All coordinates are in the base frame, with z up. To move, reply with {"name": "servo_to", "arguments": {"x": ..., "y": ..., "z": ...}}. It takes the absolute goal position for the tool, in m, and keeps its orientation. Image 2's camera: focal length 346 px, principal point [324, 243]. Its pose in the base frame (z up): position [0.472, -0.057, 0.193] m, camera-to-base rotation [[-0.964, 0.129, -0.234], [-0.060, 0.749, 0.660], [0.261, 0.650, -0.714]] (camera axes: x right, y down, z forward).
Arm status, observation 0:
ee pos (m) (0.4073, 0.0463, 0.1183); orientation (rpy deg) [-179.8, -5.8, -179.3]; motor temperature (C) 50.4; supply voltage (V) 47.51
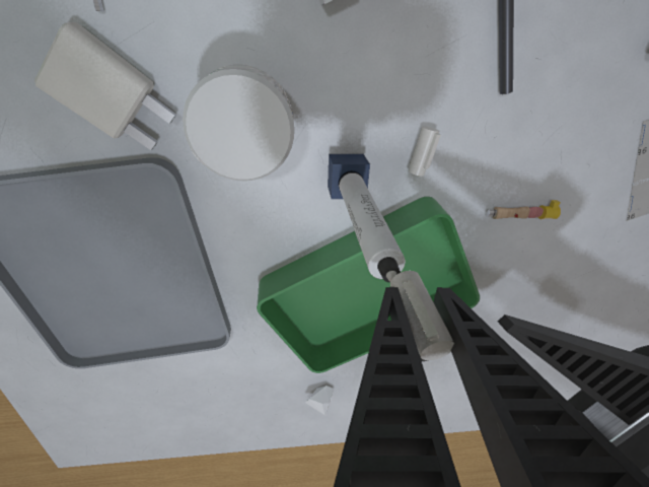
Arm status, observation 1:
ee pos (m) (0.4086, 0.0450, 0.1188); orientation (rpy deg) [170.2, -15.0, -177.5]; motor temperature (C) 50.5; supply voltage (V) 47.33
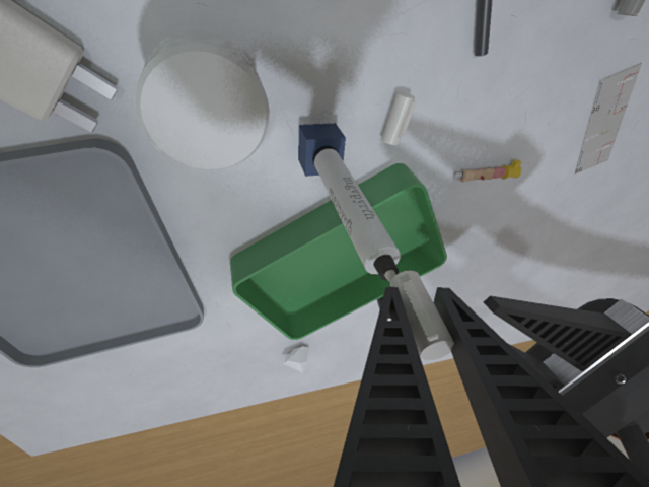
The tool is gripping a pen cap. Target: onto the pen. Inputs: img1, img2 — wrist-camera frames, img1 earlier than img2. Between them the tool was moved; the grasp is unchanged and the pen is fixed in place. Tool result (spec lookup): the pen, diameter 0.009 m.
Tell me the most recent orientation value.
[170.2, -15.0, -177.5]
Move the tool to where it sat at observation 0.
{"name": "servo_to", "arguments": {"x": 0.4073, "y": 0.0463, "z": 0.1183}}
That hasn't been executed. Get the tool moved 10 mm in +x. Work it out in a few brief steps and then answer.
Now at (0.4086, 0.0450, 0.1188)
Move by (0.0100, 0.0000, 0.0000)
x: 0.4086 + 0.0100 = 0.4186
y: 0.0450 + 0.0000 = 0.0450
z: 0.1188 + 0.0000 = 0.1188
Answer: {"name": "servo_to", "arguments": {"x": 0.4186, "y": 0.0450, "z": 0.1188}}
